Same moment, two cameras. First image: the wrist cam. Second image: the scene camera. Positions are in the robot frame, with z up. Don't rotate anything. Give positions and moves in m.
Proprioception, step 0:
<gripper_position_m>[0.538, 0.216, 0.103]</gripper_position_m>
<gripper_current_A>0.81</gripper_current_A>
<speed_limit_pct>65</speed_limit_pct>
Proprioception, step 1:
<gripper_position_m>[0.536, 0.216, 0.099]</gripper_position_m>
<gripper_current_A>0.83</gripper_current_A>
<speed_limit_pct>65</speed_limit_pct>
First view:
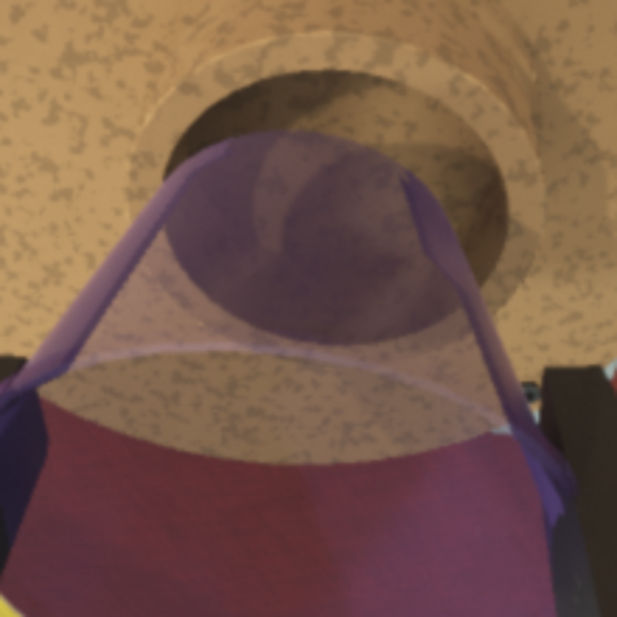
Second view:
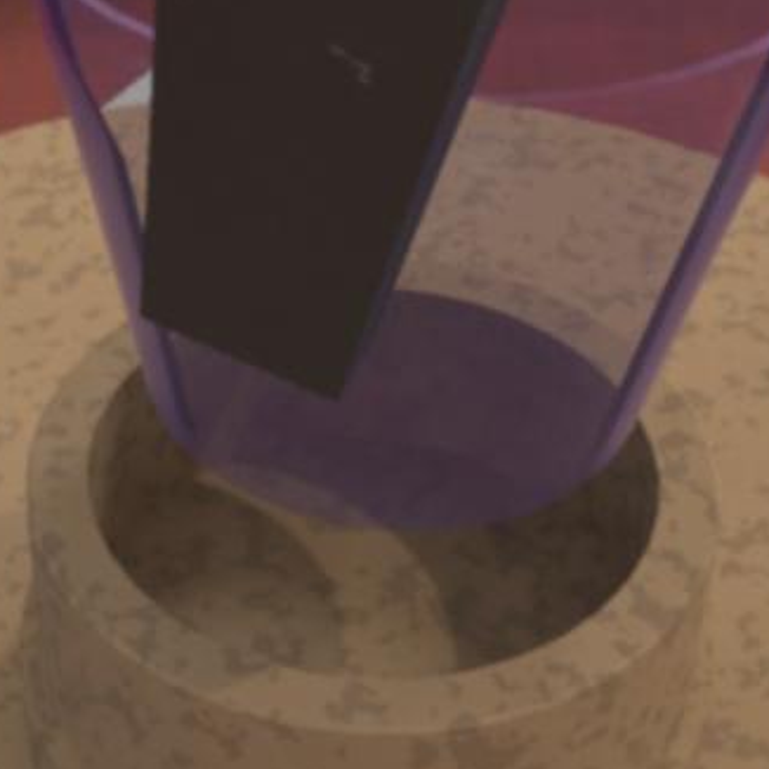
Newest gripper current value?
0.83 A
